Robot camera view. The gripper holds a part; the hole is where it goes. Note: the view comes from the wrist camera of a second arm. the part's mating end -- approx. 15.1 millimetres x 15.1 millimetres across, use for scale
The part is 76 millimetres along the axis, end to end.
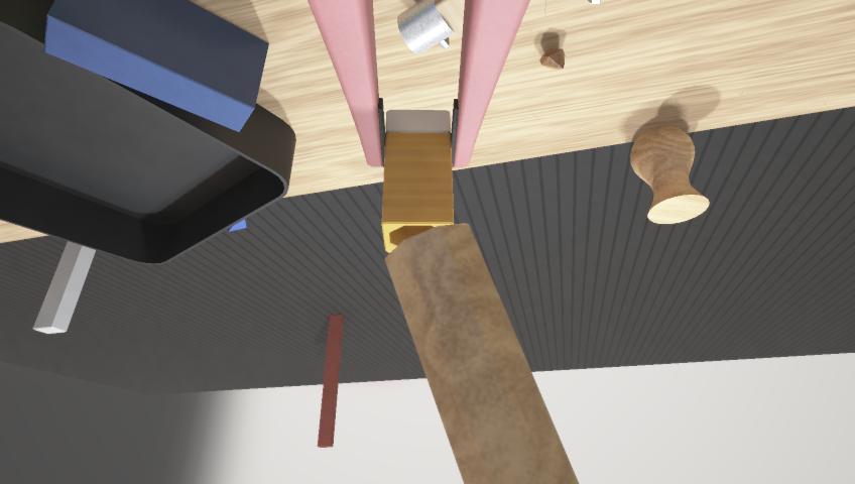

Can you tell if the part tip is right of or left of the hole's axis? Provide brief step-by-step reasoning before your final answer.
Leading end at (429, 244), hole at (417, 239)
Gap along the axis ≈ 24.9 mm
Pushed straight in, it lands at (428, 128)
Its miss has a component of 10.0 px right
Scale that way ≈ 4.15 px/mm
Offset = 10.0 / 4.15 = 2.4 mm
So: right
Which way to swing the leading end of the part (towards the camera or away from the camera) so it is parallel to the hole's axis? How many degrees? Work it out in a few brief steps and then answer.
If it were straight, the part would be seen about 65° from end-on
It's seen about 72° from end-on
Its rear end leans 72 - 65 = 7° away from the camera, so its leading end points towards the camera
So: 7° away
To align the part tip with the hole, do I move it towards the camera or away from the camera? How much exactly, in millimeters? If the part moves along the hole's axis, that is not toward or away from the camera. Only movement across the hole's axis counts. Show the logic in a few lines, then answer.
Leading end at (429, 244), hole at (417, 239)
Gap along the axis ≈ 24.9 mm
Pushed straight in, it lands at (428, 128)
Its miss has a component of 106.7 px towards the camera
Scale that way ≈ 2.18 px/mm
Offset = 106.7 / 2.18 = 48.9 mm
So: 48.9 mm away
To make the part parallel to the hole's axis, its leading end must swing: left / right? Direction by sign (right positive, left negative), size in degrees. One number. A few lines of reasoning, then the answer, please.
Leading end at (429, 244)
30 mm back along its center line: (497, 420)
If it were straight, that would be at (430, 433)
The difference has a component of 69.4 px right
At about 6.77 px/mm, that's 69.4 / 6.77 = 10.3 mm
Its rear end leans asin(10.3 / 30) = 20° that way, so its leading end points left
So: 20
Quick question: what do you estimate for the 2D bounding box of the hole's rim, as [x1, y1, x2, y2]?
[389, 226, 446, 251]
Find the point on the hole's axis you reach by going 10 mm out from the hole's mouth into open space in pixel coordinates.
(417, 271)
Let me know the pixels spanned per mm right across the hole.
3.5
